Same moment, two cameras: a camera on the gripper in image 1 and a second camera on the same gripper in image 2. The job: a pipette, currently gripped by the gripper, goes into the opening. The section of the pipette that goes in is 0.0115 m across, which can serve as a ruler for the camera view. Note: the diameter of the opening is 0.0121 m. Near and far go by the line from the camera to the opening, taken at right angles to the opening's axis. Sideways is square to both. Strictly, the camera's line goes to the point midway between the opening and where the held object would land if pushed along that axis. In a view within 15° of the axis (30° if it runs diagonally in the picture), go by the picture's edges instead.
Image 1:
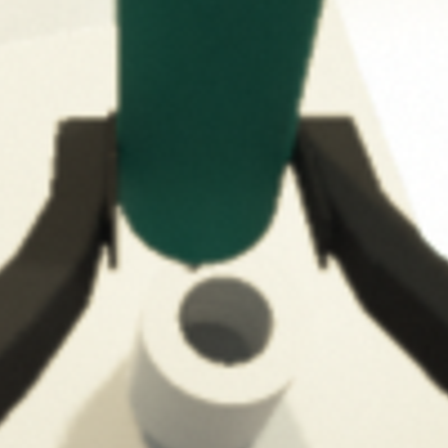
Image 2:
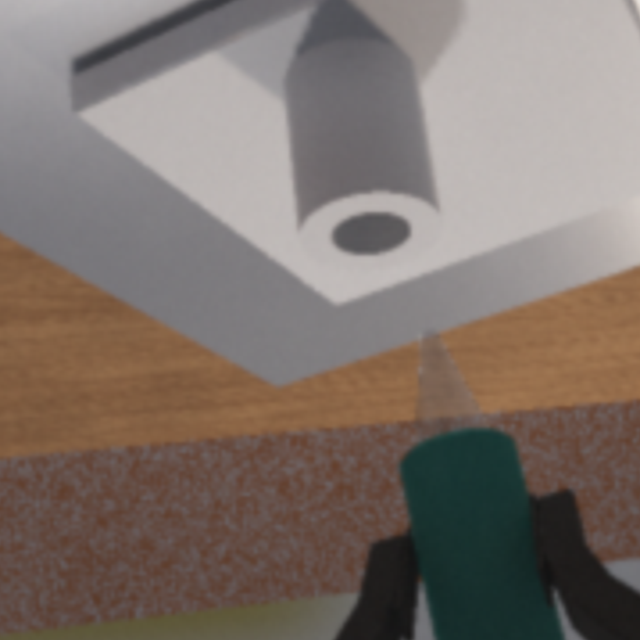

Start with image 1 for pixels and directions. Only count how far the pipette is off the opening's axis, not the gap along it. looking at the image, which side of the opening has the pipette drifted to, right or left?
left
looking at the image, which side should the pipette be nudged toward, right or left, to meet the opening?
right
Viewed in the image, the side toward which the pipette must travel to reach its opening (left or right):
Right
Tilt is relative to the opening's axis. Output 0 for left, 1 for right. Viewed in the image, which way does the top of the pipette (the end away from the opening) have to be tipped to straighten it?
1
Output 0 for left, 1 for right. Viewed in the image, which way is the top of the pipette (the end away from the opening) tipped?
0
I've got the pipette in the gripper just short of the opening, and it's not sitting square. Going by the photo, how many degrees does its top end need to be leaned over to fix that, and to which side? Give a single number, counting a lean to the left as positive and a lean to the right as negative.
-4°
